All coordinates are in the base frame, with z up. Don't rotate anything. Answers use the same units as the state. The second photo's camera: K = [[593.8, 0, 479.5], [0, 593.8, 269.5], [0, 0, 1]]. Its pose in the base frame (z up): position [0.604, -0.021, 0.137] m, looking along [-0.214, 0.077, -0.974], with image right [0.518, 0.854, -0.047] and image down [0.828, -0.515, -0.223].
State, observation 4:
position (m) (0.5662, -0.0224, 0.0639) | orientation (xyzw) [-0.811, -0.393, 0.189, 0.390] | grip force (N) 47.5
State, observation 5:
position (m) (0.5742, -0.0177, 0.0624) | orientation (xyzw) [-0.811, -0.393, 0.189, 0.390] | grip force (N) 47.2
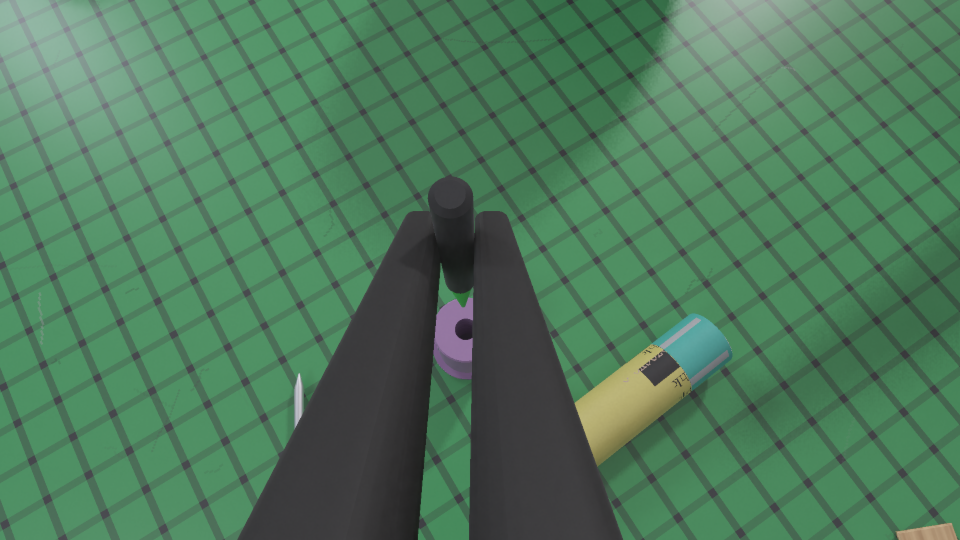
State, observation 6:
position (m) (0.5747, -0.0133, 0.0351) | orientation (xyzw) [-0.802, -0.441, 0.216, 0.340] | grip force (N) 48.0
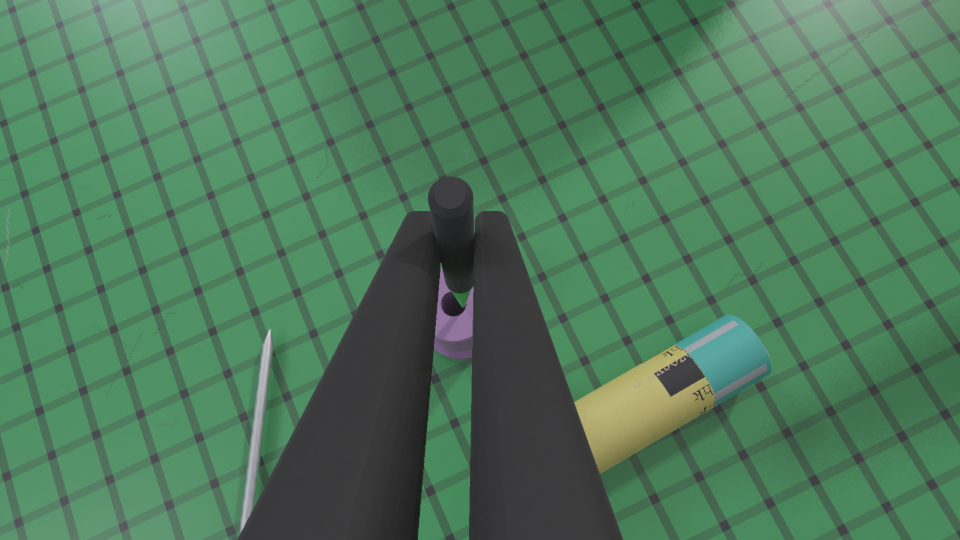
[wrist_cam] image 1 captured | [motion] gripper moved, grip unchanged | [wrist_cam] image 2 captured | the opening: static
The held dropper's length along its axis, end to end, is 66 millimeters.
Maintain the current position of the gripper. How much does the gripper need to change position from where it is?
(0.0000, 0.0000, 0.0000)
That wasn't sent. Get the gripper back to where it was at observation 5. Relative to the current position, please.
(-0.0005, -0.0044, 0.0273)
